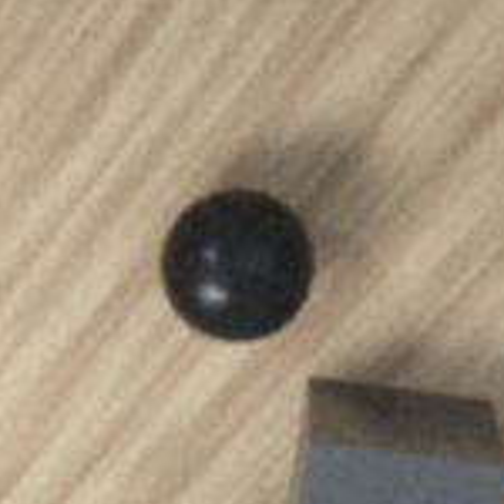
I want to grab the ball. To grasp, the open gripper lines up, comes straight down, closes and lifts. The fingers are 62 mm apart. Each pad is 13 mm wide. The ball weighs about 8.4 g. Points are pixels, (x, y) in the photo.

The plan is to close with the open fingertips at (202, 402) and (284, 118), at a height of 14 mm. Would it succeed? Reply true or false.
true
